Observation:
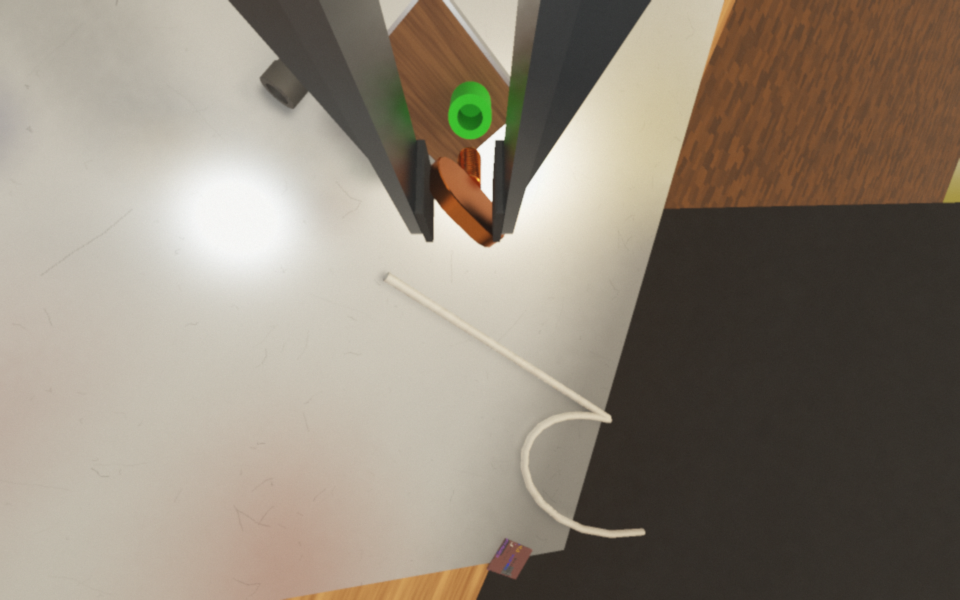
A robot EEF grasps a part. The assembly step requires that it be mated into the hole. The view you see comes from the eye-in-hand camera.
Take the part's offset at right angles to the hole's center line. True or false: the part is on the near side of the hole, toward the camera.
False
